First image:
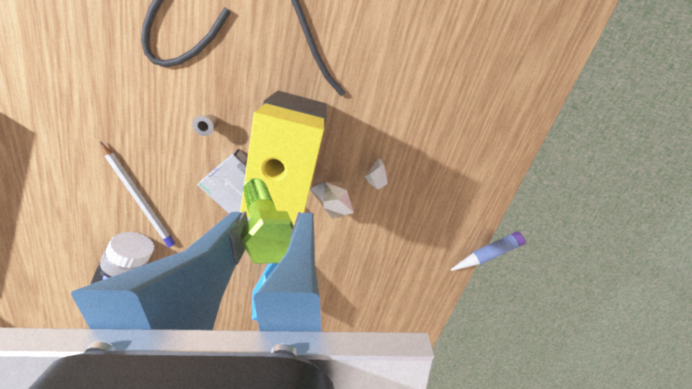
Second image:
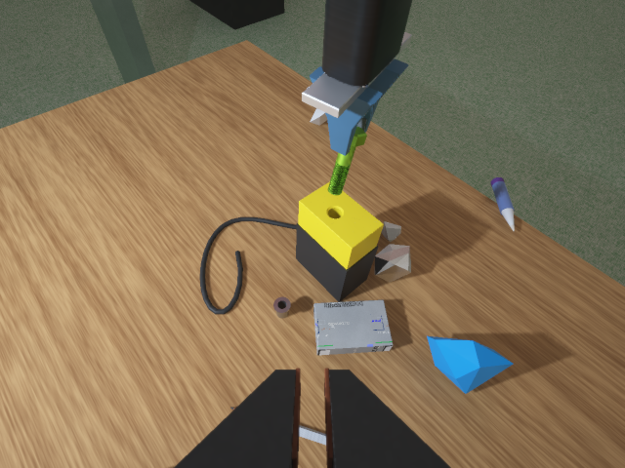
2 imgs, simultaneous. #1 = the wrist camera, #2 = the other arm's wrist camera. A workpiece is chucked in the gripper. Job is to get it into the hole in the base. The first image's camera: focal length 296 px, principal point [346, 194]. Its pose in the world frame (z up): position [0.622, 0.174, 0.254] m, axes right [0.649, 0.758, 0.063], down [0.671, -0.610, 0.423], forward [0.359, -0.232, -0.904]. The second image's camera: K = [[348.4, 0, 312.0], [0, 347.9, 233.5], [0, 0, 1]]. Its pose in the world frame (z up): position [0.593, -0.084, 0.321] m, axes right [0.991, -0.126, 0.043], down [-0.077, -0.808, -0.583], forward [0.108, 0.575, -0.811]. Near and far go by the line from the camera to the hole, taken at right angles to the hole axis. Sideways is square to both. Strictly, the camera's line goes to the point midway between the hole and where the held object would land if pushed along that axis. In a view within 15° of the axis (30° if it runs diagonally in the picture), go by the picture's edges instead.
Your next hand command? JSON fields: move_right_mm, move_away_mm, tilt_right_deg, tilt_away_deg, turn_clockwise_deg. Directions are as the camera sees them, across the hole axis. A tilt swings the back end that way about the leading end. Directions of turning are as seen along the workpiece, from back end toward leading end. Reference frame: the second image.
{"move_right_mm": 3.0, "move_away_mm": 4.1, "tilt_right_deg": -8, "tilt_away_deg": -17, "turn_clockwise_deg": 0}
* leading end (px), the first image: [255, 188]
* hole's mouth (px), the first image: [274, 169]
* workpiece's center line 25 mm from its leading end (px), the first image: [261, 209]
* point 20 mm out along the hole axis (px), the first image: [268, 182]
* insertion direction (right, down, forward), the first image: [-0.06, -0.42, 0.90]
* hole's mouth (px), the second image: [335, 212]
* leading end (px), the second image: [334, 191]
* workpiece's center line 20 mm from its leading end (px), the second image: [341, 170]
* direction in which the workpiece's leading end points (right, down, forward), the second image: [-0.21, 0.77, 0.61]
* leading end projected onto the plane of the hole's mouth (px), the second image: [331, 215]
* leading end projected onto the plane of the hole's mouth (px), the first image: [265, 168]
